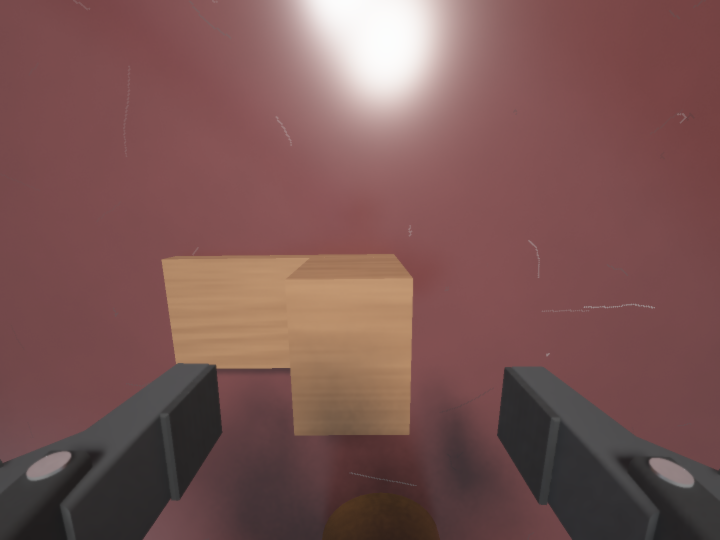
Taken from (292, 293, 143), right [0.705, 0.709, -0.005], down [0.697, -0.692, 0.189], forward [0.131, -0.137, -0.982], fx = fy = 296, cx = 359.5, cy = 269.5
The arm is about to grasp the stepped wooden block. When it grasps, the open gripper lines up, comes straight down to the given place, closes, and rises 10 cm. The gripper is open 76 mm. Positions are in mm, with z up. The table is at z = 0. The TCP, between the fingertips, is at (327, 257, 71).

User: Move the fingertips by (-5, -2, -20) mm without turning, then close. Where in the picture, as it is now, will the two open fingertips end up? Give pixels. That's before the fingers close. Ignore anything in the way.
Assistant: (232, 357) and (458, 359)

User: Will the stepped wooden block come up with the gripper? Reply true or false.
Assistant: true

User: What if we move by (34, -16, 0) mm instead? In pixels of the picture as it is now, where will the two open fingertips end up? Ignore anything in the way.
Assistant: (273, 505) and (531, 508)

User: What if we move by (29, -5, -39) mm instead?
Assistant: (309, 392) and (492, 394)

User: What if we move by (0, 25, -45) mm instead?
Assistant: (311, 292) and (496, 293)

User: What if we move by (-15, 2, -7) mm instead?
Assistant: (196, 345) and (459, 348)

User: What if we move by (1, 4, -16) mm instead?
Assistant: (252, 361) and (487, 363)

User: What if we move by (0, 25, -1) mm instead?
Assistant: (282, 336) and (573, 339)

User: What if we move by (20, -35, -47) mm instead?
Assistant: (252, 410) and (420, 411)

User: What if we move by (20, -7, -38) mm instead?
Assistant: (288, 383) and (474, 385)
